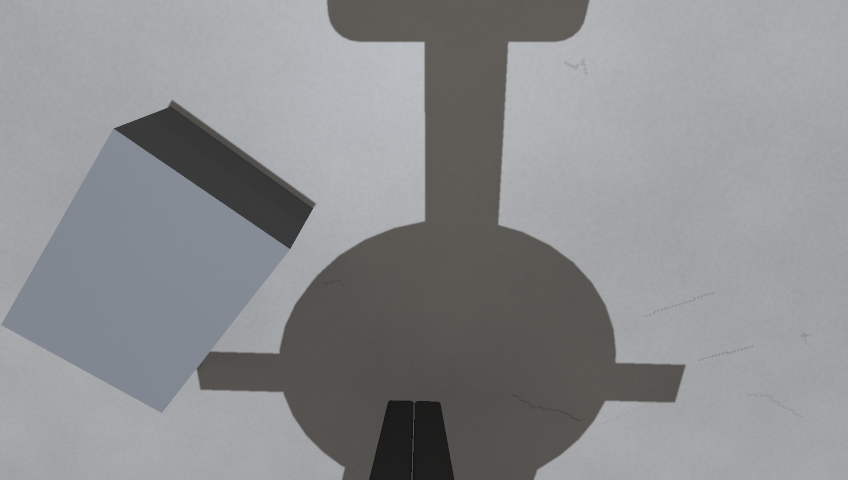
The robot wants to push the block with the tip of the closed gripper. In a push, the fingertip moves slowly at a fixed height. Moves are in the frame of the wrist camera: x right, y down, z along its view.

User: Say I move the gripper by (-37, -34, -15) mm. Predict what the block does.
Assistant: It slides, and turns counterclockwise by about 25° (seen from above).
